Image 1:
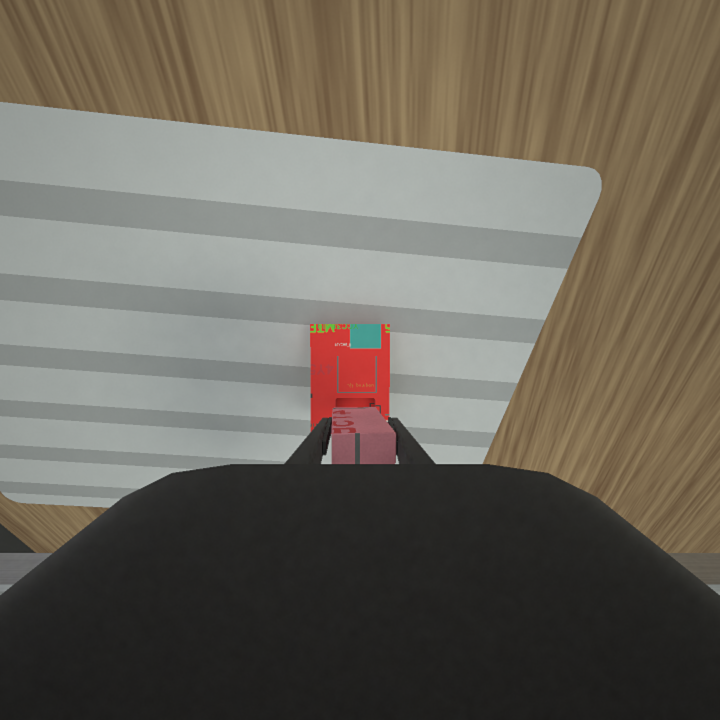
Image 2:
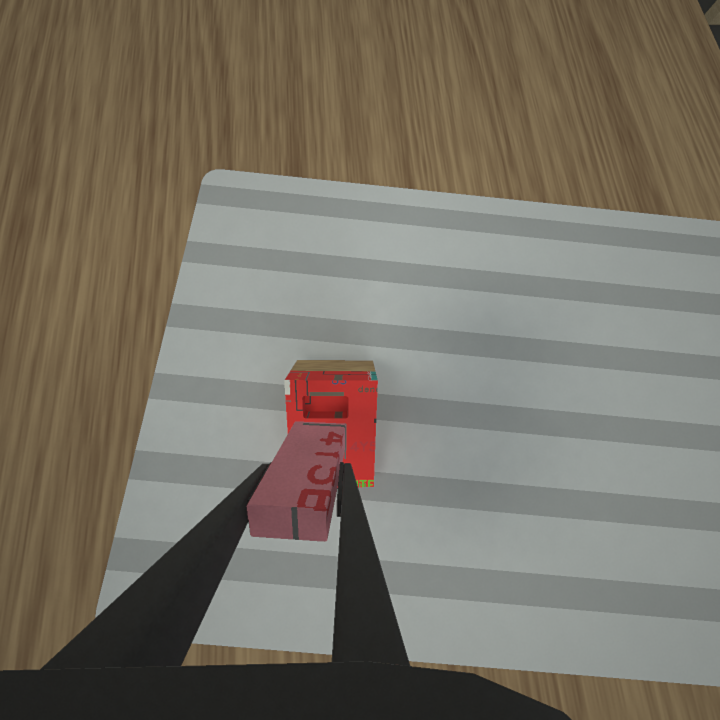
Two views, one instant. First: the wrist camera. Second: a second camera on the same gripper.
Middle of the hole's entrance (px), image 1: (355, 408)
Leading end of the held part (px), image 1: (354, 418)
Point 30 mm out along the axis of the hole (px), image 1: (354, 421)
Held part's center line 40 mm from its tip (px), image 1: (363, 446)
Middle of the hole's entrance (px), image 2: (325, 407)
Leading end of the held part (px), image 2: (320, 433)
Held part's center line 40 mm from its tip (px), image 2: (290, 514)
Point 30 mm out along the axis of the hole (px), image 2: (318, 443)
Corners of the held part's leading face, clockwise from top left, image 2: (294, 420), (345, 423), (345, 446), (295, 443)
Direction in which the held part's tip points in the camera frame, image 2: [0.06, -0.28, 0.96]
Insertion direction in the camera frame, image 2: [-0.03, -0.29, 0.96]
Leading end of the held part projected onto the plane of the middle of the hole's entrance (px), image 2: (325, 407)
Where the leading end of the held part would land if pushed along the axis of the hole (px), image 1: (355, 408)

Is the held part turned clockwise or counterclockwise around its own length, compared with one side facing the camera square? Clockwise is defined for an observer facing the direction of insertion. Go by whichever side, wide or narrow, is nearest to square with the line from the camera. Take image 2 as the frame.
Counterclockwise

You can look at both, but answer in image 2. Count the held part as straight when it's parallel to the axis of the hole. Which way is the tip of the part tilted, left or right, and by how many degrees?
Right, 5 degrees

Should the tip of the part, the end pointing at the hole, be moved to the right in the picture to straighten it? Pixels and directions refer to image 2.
No

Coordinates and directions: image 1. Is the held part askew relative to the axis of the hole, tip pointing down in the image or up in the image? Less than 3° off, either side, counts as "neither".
neither
